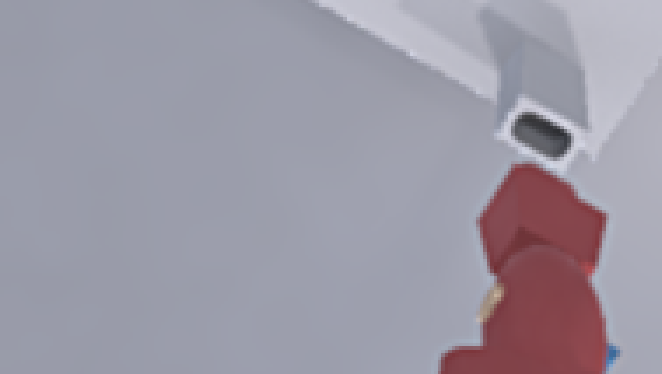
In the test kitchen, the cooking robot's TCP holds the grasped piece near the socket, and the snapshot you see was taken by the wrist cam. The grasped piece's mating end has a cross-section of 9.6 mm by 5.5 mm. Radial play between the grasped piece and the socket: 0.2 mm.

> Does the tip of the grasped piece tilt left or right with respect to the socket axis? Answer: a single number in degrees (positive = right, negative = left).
0
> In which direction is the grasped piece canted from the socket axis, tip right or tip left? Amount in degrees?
0°
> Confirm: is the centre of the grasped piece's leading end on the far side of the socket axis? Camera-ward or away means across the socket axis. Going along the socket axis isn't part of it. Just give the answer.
No
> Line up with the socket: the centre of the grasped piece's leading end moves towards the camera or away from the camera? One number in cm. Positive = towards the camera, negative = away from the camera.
-0.5
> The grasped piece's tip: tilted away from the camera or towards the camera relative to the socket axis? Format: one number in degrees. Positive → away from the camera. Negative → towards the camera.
0
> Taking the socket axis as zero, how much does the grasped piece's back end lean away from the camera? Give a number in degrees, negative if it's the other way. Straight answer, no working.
0
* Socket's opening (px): x=542, y=135
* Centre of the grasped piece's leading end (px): x=542, y=188
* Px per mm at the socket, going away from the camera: 5.9
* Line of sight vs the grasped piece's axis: 27°
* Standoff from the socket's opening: 2.8 cm
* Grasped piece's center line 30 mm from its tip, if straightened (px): x=542, y=314
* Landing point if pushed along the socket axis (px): x=542, y=105
